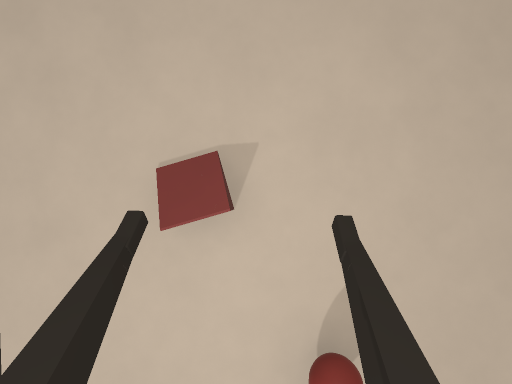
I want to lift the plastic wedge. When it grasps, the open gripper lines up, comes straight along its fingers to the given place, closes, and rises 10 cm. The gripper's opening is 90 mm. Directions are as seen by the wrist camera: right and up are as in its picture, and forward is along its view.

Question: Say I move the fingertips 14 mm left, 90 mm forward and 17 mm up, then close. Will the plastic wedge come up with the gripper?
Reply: No

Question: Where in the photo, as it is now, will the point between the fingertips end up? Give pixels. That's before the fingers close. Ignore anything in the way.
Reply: (230, 187)

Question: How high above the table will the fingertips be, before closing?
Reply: 21 mm

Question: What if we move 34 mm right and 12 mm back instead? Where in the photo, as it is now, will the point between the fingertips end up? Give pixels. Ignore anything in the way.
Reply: (314, 221)

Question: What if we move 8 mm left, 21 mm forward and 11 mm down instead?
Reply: (226, 233)
